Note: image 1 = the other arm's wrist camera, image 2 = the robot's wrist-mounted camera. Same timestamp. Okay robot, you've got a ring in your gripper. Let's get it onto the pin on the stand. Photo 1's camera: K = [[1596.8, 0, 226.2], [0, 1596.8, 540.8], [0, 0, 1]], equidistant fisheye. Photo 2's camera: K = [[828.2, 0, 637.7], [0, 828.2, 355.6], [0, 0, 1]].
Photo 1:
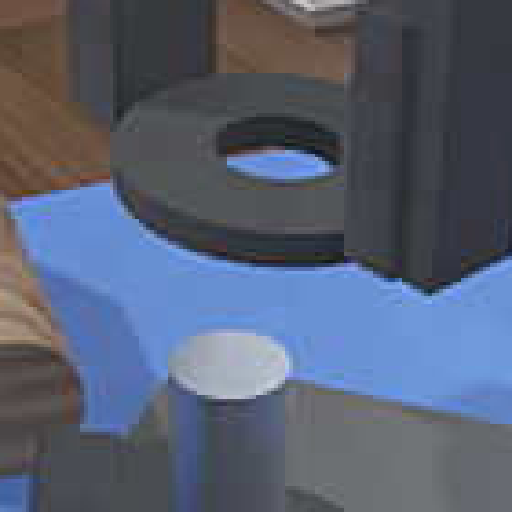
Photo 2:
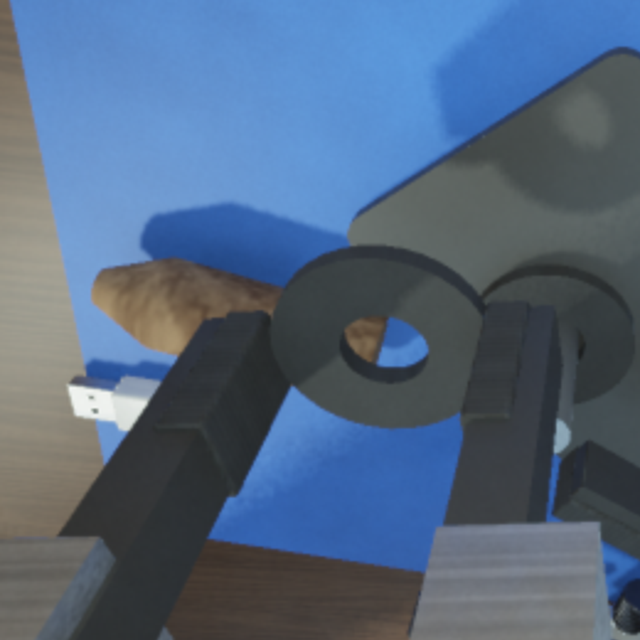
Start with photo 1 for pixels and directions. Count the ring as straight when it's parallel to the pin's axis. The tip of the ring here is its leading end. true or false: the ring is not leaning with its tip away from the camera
false

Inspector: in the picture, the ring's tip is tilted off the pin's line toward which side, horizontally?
Left

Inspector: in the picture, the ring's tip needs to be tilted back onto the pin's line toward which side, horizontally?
Right

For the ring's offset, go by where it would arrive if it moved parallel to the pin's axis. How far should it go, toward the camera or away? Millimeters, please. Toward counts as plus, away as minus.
+40.7 mm

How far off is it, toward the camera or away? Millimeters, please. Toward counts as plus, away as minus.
-40.7 mm

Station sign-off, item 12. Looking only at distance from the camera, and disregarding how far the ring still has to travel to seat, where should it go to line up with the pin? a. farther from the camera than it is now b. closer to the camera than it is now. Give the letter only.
b

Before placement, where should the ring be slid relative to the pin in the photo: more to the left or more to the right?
It should be slid more to the left.

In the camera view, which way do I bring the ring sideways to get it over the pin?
To the left

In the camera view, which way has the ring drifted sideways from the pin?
To the right
